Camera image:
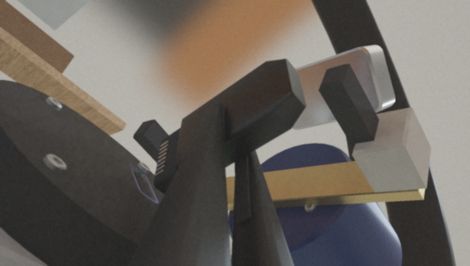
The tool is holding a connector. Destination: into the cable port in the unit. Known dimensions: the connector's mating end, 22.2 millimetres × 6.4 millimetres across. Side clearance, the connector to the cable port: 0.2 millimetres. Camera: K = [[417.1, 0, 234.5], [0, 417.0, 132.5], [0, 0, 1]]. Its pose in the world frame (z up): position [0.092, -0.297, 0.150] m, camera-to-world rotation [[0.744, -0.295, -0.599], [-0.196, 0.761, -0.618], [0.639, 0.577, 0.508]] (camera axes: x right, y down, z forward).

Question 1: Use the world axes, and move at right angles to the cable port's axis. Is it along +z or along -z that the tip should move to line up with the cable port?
+z

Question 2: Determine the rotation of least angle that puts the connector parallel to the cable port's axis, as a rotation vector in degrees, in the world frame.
[0, 0, -28]

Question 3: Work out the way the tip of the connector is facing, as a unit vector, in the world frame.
[-0.96, 0.28, -0.01]

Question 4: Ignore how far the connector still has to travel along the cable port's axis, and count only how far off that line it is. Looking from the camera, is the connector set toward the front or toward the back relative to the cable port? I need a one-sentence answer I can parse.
It is set toward the front.

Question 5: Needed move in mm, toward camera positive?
-9 mm

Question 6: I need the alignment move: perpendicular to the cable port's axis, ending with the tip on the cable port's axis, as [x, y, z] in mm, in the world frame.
[-6.2, -6.4, 2.5]

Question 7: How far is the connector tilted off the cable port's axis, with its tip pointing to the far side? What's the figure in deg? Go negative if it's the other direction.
+26
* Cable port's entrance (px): [142, 182]
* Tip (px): [164, 166]
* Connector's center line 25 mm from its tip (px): [223, 128]
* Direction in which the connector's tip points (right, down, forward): [-0.78, 0.49, 0.40]
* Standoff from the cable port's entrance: 11 mm
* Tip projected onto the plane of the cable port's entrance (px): [142, 190]
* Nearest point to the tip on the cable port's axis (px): [163, 159]
